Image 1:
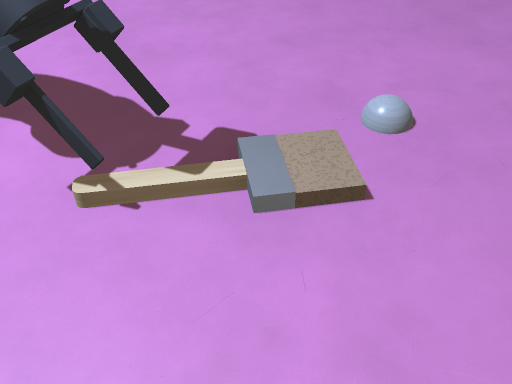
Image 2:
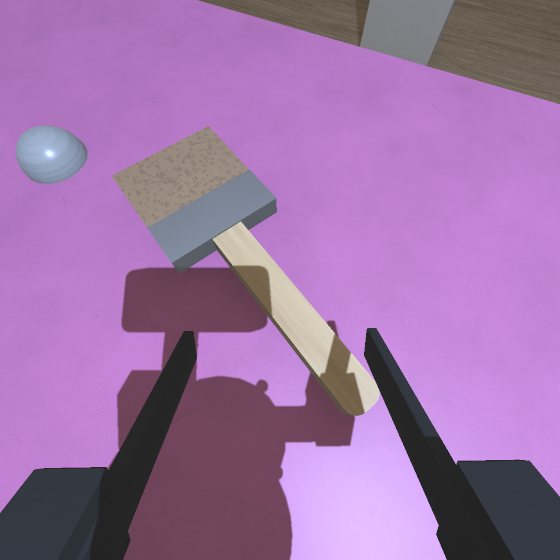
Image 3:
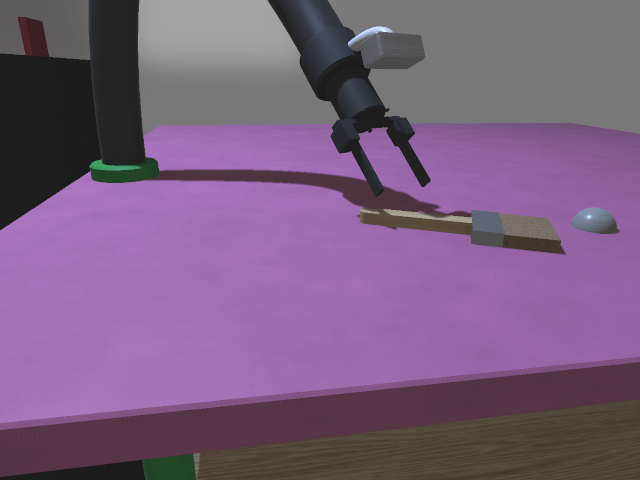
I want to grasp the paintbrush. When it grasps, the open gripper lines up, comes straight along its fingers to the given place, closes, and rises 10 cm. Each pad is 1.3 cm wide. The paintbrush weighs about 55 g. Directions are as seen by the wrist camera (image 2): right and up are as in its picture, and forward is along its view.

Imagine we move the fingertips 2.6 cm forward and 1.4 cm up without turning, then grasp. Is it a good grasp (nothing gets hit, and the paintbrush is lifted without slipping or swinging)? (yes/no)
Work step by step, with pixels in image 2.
Open fingertips: (210, 301) and (347, 298)
Their height above the table: 1.5 cm
Way in: clear.
The fingers overlap it by 0.2 cm from their tips.
They meet a corner or a slope.
That's too steep for friction to hold.
Answer: no

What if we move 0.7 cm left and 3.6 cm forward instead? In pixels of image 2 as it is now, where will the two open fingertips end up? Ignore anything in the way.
(201, 328) and (329, 326)

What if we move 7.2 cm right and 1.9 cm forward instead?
(371, 334) and (516, 332)

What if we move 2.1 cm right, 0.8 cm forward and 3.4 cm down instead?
(253, 423) and (410, 420)
